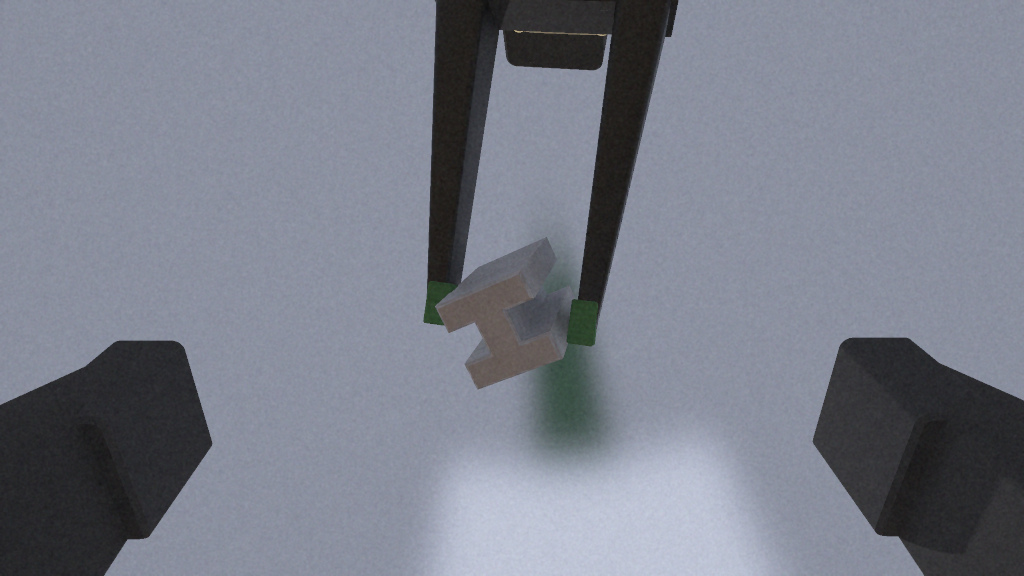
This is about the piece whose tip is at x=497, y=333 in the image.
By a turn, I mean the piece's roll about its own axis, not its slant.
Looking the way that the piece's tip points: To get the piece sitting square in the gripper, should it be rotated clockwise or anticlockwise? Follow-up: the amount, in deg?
29.9° anticlockwise
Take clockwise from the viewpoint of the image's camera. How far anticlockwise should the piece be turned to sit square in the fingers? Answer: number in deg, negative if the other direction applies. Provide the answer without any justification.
-29.9
